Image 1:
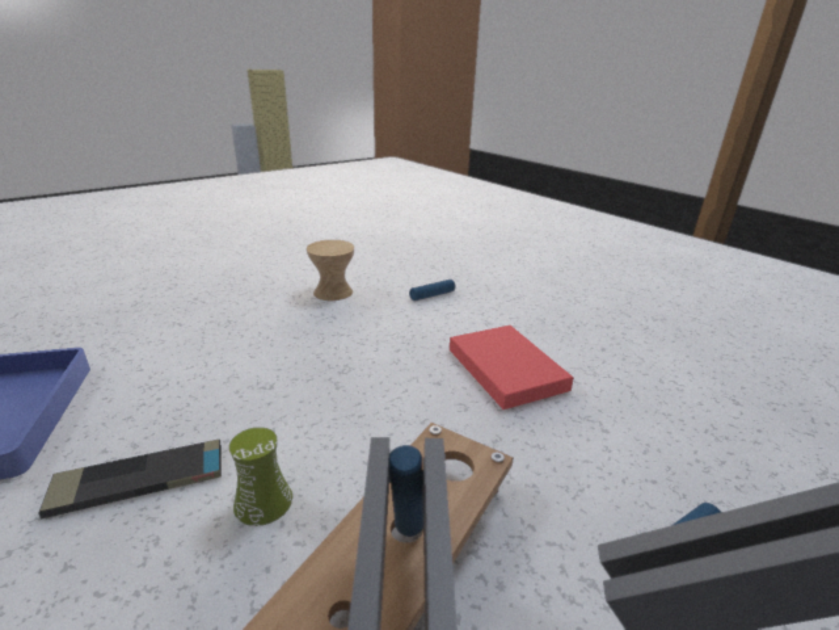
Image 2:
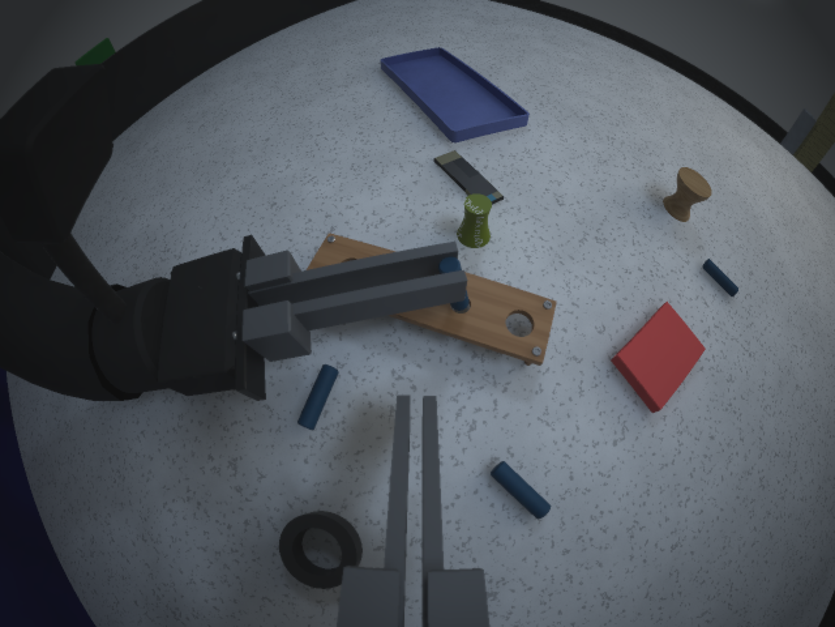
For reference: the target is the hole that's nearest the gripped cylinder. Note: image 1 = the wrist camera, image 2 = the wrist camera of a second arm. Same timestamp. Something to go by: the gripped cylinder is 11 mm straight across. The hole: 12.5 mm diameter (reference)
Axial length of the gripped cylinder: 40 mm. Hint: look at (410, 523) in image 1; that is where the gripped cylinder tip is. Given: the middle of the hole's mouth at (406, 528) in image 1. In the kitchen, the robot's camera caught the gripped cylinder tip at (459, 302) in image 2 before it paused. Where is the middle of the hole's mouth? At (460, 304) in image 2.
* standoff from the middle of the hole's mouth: 4.0 mm
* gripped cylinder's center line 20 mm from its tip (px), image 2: (455, 285)
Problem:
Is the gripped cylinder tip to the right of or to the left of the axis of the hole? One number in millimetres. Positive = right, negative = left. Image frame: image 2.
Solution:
-0.5
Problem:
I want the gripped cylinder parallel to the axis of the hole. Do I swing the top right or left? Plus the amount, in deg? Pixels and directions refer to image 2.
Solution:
11 degrees right
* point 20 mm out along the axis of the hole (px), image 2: (462, 287)
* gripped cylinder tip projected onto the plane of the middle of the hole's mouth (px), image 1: (409, 530)
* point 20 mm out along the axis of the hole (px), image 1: (407, 489)
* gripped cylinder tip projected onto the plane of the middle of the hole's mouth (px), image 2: (459, 305)
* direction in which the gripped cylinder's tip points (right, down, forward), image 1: [0.03, 0.78, 0.62]
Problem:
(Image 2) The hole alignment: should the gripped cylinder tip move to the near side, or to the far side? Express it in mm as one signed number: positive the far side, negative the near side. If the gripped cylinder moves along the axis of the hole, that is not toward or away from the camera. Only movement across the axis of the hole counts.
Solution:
+1.4
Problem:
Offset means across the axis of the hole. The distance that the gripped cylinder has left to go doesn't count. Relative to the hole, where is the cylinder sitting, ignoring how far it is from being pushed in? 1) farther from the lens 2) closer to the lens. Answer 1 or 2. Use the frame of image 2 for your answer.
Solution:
2
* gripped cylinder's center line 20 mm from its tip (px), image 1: (407, 493)
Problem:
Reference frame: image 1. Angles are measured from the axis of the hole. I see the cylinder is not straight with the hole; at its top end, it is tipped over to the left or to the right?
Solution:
It is tipped to the left.
